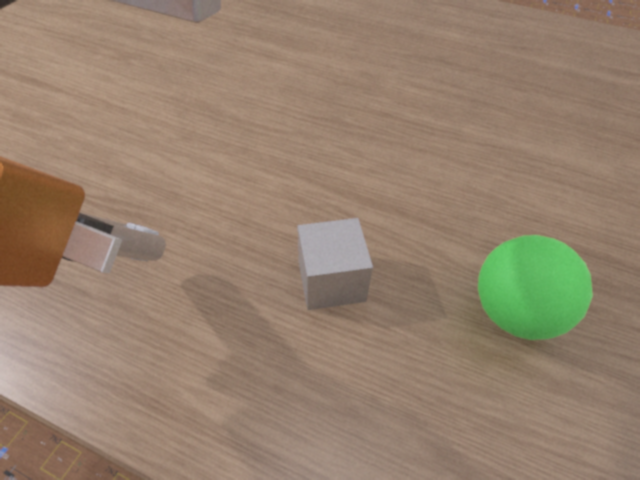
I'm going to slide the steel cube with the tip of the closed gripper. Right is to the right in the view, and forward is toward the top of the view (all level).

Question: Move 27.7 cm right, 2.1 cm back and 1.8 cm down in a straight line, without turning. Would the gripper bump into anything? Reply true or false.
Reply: true
